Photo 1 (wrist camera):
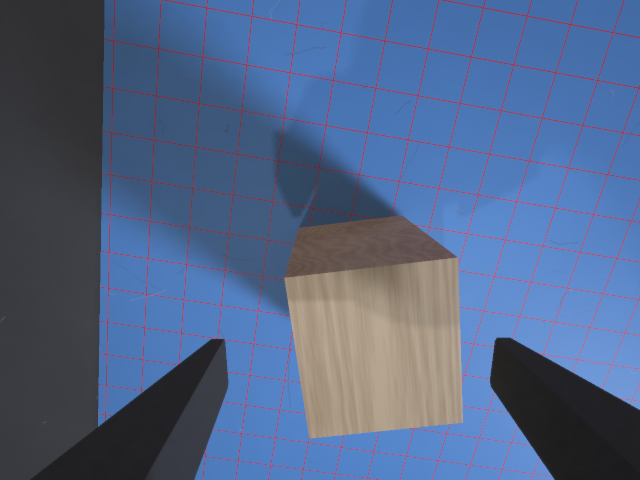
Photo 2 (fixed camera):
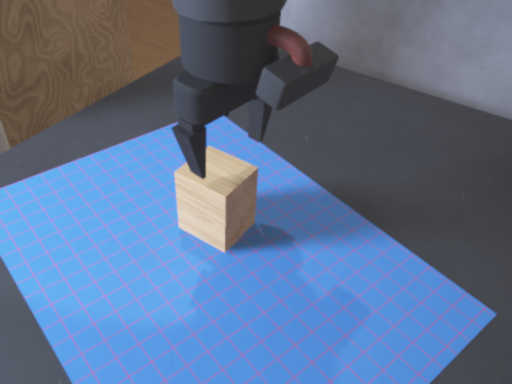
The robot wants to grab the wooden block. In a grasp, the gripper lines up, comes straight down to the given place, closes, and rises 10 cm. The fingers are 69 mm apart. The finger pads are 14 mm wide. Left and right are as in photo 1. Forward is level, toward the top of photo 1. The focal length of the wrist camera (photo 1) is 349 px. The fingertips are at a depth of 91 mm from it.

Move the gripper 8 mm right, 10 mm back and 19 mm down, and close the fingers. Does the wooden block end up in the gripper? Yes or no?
Yes
